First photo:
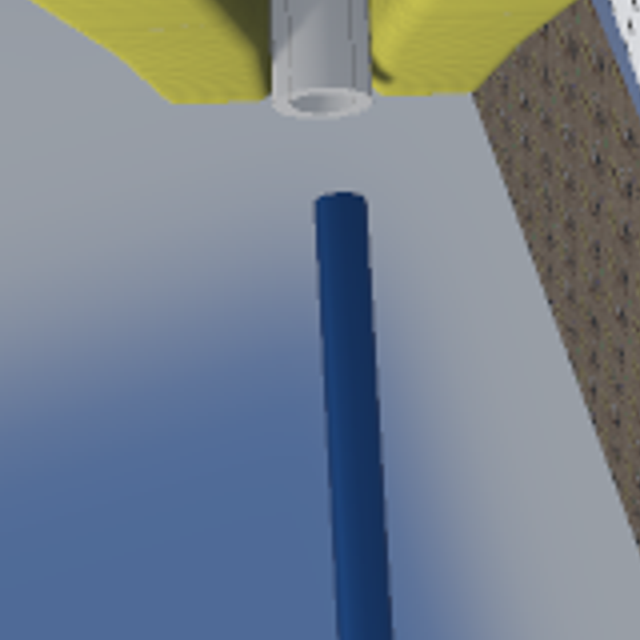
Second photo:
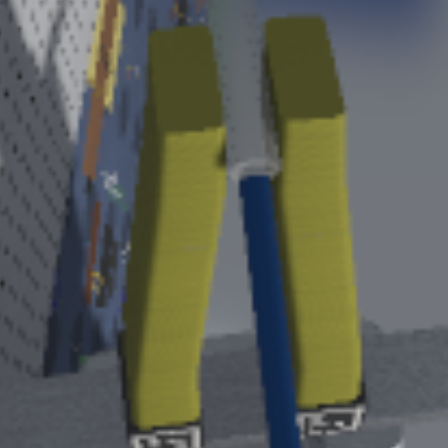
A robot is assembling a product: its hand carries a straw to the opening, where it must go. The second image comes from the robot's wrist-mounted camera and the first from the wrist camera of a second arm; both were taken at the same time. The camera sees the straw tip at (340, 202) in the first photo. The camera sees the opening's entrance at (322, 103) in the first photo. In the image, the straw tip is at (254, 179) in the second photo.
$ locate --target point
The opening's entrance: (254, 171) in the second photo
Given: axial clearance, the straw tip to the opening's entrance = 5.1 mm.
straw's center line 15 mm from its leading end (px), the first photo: (351, 392)
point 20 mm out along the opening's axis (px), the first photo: (333, 377)
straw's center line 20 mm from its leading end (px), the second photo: (272, 334)
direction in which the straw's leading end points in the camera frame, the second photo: [-0.12, -0.99, 0.00]
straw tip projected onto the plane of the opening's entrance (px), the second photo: (248, 144)
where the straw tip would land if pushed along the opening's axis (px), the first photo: (337, 137)
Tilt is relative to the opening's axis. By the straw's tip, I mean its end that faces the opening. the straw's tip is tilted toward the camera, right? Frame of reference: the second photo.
yes
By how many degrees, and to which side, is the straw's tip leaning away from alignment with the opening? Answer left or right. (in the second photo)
1.6 degrees, right
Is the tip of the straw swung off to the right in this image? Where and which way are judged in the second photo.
Yes.
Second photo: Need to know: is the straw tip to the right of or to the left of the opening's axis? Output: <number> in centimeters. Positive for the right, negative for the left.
-0.02
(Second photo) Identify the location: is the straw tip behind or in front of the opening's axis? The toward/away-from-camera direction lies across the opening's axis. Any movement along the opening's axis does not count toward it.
in front
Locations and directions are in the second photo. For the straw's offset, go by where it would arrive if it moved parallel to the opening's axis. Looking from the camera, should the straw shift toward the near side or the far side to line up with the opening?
Far side
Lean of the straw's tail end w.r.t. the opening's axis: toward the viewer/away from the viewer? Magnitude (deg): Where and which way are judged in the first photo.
7.7° toward
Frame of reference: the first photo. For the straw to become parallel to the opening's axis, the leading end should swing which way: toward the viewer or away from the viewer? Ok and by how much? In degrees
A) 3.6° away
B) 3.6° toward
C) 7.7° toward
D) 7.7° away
C
